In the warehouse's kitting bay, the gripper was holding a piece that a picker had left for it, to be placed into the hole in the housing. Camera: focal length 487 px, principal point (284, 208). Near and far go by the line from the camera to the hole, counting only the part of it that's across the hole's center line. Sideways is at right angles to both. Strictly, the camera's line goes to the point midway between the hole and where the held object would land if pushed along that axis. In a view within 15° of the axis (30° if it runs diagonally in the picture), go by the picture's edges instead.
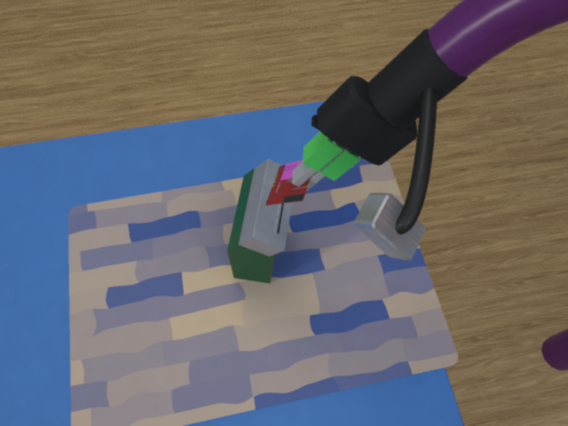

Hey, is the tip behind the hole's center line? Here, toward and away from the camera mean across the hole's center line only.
no

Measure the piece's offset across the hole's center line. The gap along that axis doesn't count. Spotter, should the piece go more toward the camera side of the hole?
No

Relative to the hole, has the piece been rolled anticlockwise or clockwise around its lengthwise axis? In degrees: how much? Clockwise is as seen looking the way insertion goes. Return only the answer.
clockwise, 2 degrees

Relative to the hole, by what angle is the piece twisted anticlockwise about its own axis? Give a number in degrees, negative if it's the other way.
-2

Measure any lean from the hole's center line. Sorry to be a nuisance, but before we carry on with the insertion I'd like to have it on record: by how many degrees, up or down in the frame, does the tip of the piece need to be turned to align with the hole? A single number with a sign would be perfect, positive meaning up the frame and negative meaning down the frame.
-11°

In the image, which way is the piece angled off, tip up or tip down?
Tip up

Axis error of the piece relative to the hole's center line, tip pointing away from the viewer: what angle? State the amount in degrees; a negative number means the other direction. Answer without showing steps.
11

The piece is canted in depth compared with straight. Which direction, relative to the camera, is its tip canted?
Away from the camera

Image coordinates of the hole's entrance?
(281, 214)

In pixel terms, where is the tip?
(272, 185)

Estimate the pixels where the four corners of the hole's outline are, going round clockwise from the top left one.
(283, 195), (285, 196), (278, 233), (276, 232)

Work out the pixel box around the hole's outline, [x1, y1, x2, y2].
[276, 195, 285, 233]

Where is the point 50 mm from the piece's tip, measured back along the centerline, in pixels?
(293, 181)

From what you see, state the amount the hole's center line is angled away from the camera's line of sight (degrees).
38 degrees

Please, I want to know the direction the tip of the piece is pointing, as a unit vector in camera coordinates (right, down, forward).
[-0.50, 0.05, 0.86]

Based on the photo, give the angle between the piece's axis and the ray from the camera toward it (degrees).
29 degrees

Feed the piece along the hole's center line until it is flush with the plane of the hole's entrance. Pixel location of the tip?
(254, 196)

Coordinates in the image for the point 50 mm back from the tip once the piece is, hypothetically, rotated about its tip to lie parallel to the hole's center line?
(295, 171)
